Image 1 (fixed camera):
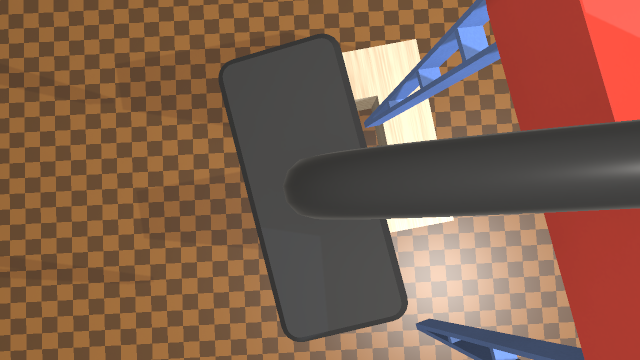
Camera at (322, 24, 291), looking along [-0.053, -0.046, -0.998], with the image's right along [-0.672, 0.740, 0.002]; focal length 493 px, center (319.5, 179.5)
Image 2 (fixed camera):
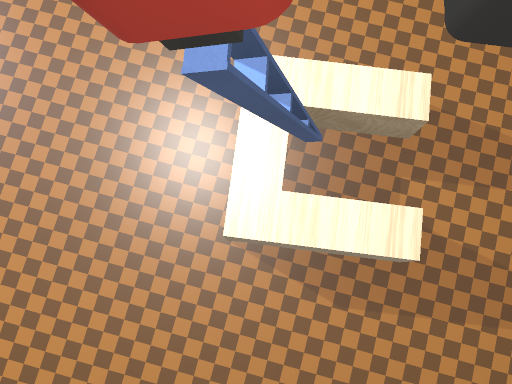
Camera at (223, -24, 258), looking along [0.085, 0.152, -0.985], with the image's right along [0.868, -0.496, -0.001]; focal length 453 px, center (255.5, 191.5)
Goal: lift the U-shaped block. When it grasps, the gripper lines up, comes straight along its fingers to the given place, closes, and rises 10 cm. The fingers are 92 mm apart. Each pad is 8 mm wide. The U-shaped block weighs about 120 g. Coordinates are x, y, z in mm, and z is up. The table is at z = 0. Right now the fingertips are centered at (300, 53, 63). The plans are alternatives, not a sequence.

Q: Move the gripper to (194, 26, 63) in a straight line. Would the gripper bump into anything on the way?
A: No.

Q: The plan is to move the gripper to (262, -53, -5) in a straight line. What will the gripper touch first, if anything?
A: The U-shaped block

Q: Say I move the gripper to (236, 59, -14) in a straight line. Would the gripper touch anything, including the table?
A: Yes

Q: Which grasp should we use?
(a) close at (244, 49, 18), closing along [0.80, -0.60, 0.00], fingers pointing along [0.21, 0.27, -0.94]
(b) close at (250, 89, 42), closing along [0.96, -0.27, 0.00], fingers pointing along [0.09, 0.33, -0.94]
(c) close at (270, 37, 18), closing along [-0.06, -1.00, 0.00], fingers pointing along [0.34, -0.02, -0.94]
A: (a)

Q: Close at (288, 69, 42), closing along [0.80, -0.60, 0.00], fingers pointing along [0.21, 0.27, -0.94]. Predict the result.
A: The fingers miss it, and close on air.

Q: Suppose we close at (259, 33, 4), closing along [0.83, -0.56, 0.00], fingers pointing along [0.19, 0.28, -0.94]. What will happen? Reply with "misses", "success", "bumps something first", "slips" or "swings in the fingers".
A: success

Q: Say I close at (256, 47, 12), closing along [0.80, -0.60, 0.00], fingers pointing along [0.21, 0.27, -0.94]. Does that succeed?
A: Yes

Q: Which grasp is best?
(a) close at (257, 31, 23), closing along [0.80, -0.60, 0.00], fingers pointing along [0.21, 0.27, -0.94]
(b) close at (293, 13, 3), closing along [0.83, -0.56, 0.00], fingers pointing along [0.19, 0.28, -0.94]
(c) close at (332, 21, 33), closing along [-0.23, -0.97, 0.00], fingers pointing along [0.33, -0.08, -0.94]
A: (a)
